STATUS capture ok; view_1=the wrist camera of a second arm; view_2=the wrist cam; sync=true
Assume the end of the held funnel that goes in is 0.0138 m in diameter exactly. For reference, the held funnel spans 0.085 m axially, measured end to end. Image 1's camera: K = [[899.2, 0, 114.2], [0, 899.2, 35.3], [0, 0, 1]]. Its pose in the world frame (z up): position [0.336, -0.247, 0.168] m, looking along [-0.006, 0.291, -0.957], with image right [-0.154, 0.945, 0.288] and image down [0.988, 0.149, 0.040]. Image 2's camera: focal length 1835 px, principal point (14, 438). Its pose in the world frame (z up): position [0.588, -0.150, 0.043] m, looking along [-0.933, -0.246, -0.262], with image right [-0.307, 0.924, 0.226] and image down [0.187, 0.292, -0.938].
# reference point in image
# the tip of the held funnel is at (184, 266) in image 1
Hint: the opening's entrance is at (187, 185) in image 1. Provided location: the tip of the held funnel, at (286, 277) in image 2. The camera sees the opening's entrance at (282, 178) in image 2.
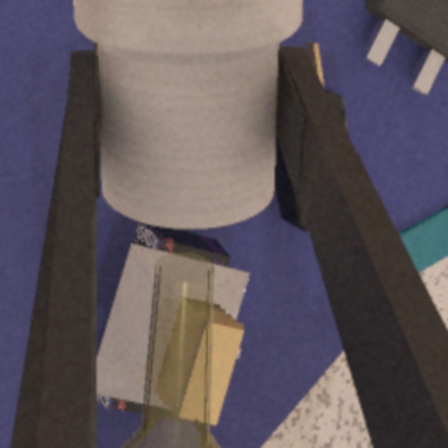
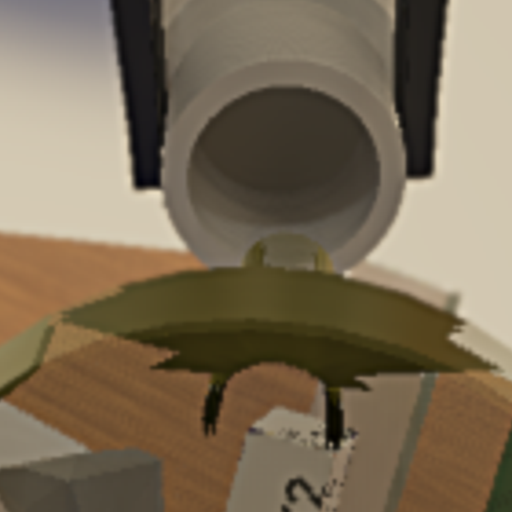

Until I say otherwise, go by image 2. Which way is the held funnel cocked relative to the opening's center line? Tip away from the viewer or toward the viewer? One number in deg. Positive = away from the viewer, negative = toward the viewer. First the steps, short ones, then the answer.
If it were straight, the held funnel would be seen about 23° from end-on
It's seen about 22° from end-on
Its rear end leans 23 - 22 = 1° toward the viewer, so its tip points away from the viewer
So: 1
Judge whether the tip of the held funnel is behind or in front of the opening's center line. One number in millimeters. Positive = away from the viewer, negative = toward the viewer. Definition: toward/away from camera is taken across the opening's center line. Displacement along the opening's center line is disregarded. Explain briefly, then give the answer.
Image 2: tip at (286, 277), opening at (282, 178)
Image 1: tip at (184, 266), opening at (187, 185)
Let g be the gap along the axis, d the offset away from image 2's camera, and s the offset to the right in image 2
s ≈ -0.2 mm
In image 2 it looks 11.4 mm out along the axis: 0.35 g + 0.94 d = 11.4
In image 1 it looks 15.1 mm out along the axis: 0.89 g - 0.45 d - 0.03 s = 15.1
Solving: g = 19.4 mm, d = 4.9 mm
So: 4.9
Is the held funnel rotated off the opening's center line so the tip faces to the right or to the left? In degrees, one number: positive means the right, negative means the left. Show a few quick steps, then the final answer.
Tip at (286, 277)
50 mm back along its center line: (267, 479)
If it were straight, that would be at (298, 493)
The difference has a component of 30.1 px to the left
At about 10.95 px/mm, that's 30.1 / 10.95 = 2.7 mm
Its rear end leans asin(2.7 / 50) = 3° that way, so its tip points to the right
So: 3
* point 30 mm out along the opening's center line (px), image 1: (187, 330)
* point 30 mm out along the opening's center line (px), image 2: (288, 274)
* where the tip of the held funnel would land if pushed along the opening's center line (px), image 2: (282, 215)
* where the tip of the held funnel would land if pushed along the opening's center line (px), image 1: (184, 173)
